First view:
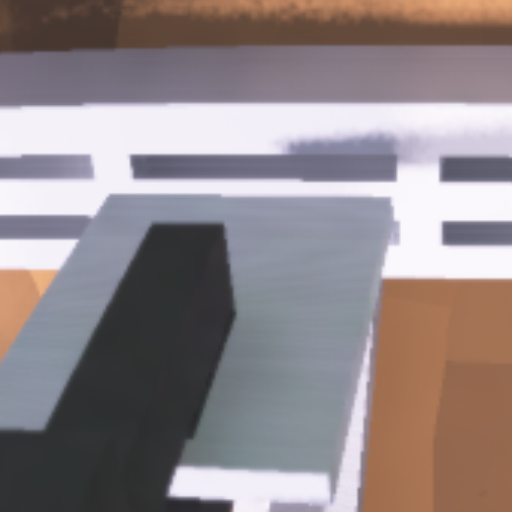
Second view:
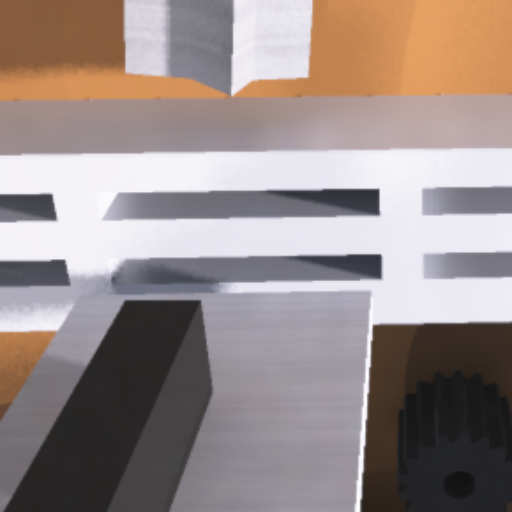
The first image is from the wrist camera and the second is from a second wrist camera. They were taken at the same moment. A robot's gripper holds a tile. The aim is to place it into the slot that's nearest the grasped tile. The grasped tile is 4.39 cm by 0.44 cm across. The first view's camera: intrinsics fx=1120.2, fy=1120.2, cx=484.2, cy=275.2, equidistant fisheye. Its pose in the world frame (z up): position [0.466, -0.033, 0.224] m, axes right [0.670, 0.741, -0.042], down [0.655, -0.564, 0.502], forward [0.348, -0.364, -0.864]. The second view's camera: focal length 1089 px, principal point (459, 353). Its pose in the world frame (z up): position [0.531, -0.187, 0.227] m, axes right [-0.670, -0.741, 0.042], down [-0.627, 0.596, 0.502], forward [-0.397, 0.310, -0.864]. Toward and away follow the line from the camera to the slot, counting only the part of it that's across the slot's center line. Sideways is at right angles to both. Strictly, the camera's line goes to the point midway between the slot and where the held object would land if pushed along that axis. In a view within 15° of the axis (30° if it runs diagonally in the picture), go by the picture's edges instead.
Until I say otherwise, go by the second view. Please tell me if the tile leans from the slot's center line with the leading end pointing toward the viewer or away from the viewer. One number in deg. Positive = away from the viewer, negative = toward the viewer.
2

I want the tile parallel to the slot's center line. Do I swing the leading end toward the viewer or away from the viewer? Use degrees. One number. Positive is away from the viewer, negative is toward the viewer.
-2

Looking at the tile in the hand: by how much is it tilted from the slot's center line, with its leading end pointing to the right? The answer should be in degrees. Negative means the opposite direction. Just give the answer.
1

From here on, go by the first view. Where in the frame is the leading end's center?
(248, 207)

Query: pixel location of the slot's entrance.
(260, 167)

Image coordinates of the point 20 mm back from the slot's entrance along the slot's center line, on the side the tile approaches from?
(230, 225)

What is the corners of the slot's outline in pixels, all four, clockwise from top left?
(128, 154), (396, 155), (397, 182), (132, 180)

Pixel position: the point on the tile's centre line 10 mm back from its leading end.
(232, 241)

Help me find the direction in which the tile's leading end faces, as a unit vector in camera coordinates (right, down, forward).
[0.04, -0.53, 0.84]

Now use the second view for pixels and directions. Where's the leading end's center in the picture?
(228, 305)

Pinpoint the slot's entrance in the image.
(246, 269)

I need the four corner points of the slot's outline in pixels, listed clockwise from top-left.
(107, 258), (381, 254), (382, 279), (112, 284)

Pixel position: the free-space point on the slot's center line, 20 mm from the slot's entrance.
(229, 328)

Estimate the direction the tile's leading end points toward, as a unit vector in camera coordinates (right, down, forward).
[-0.04, -0.47, 0.88]

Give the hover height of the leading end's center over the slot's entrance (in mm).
13.3 mm

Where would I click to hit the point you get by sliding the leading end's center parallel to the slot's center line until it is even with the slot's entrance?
(239, 267)

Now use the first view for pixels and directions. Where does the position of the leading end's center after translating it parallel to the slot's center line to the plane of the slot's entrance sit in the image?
(266, 169)
